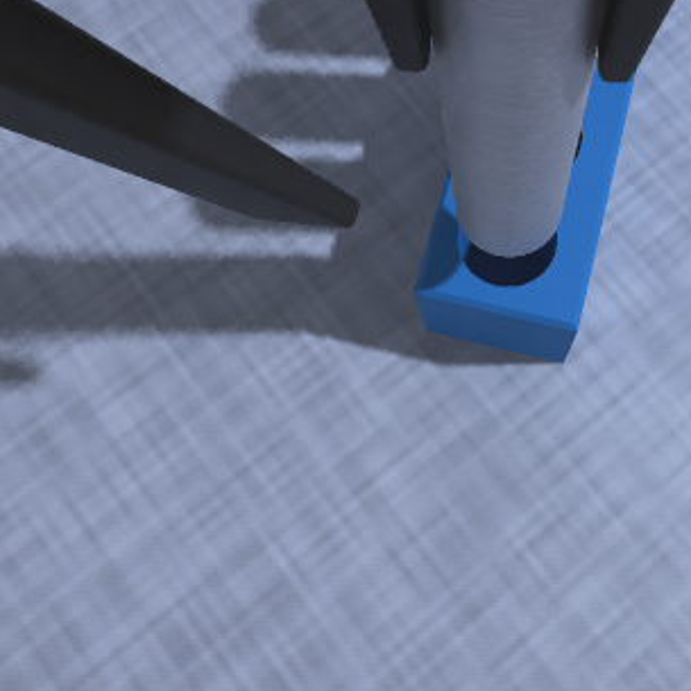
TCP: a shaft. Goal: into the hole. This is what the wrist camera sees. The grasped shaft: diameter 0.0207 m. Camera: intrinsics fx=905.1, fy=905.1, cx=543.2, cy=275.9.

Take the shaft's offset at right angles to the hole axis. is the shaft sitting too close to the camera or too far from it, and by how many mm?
too close to the camera, 1.4 mm
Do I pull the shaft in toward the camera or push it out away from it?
Push it out away from the camera, 1.4 mm.
